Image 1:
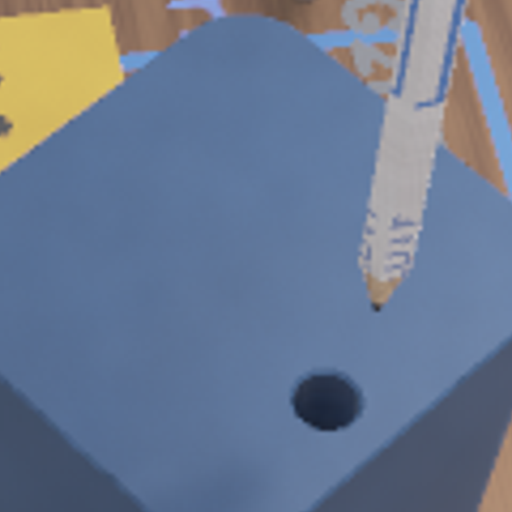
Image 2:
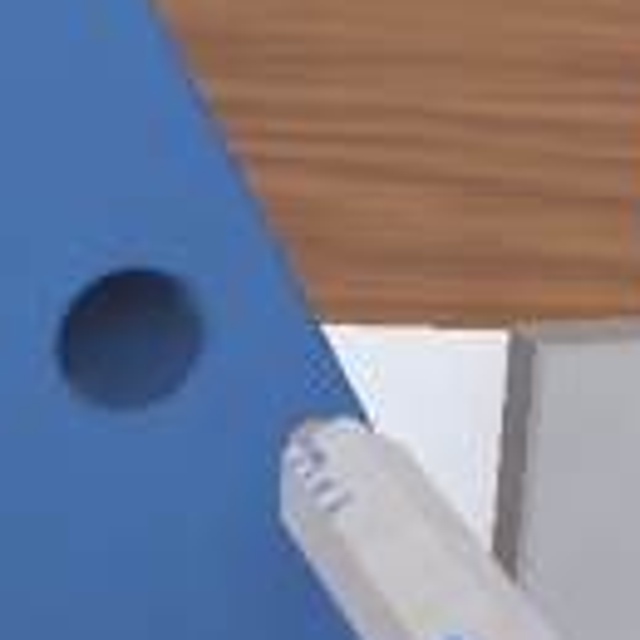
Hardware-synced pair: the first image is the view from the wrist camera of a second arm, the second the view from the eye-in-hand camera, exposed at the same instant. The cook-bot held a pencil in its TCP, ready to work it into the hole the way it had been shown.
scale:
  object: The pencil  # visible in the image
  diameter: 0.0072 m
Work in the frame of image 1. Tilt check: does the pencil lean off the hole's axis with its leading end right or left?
right

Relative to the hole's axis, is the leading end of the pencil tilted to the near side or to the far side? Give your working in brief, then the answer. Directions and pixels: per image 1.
Leading end at (376,309)
30 mm back along its center line: (409,139)
If it were straight, that would be at (414,156)
The difference has a component of 15.9 px to the far side
At about 6.99 px/mm, that's 15.9 / 6.99 = 2.3 mm
Its rear end leans asin(2.3 / 30) = 4° that way, so its leading end points to the near side
Answer: near side

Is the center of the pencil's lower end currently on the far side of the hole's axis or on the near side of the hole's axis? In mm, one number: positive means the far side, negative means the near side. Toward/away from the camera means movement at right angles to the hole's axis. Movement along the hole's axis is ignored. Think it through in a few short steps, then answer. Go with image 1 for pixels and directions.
Image 1: leading end at (376,309), hole at (326,400)
Image 2: leading end at (301,425), hole at (133,343)
Let g be the gap along the axis, d the offset away from image 1's camera, and s the offset to the right in image 1
s ≈ 3.4 mm
In image 1 it looks 12.2 mm out along the axis: 0.55 g + 0.83 d - 0.01 s = 12.2
In image 2 it looks 9.4 mm out along the axis: 0.39 g - 0.87 d - 0.31 s = 9.4
Solving: g = 24.1 mm, d = -1.2 mm
Answer: -1.2

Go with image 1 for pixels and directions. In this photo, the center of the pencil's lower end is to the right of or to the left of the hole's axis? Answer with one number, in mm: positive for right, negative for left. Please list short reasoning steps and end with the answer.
Leading end at (376,309), hole at (326,400)
Gap along the axis ≈ 23.9 mm
Pushed straight in, it lands at (350,413)
Its miss has a component of 26.0 px right
Scale that way ≈ 7.54 px/mm
Offset = 26.0 / 7.54 = 3.4 mm
Answer: +3.4
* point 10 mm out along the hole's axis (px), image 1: (336,358)
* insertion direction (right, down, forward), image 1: [-0.03, 0.45, 0.89]
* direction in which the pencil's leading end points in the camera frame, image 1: [-0.02, 0.52, 0.85]
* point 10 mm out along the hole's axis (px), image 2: (179,394)
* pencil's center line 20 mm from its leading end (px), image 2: (390,549)
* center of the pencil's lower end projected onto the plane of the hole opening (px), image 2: (179,302)
